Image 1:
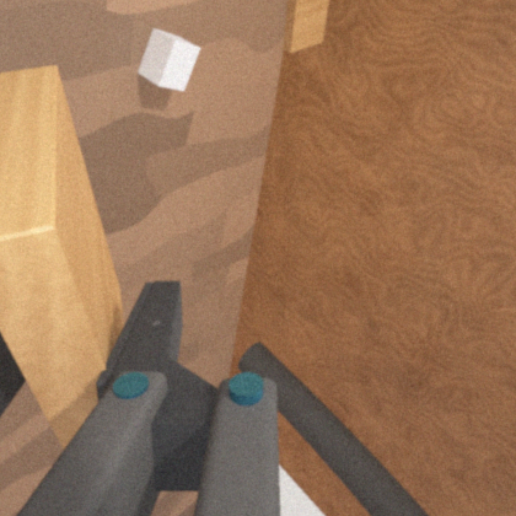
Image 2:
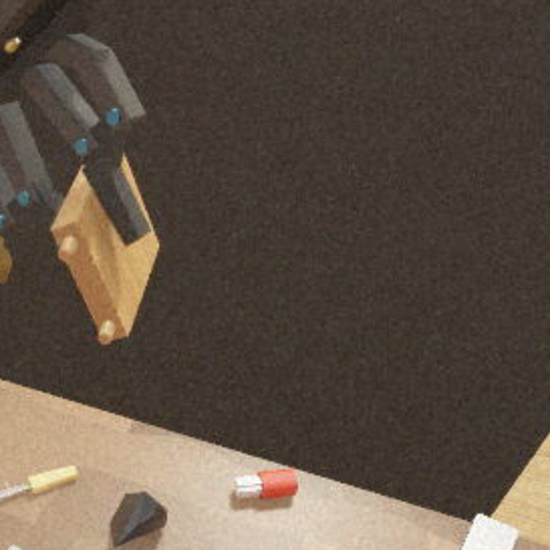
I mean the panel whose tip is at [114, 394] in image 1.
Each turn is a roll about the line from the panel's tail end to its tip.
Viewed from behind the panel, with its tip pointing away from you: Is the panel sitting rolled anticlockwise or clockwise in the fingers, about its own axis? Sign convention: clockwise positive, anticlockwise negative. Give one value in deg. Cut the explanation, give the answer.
-19.2
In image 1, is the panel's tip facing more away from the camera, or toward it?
away
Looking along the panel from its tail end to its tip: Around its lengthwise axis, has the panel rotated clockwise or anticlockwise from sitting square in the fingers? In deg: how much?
anticlockwise, 19.2°
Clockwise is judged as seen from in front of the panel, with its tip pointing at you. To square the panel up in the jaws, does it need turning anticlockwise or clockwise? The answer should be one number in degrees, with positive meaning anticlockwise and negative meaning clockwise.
19.2
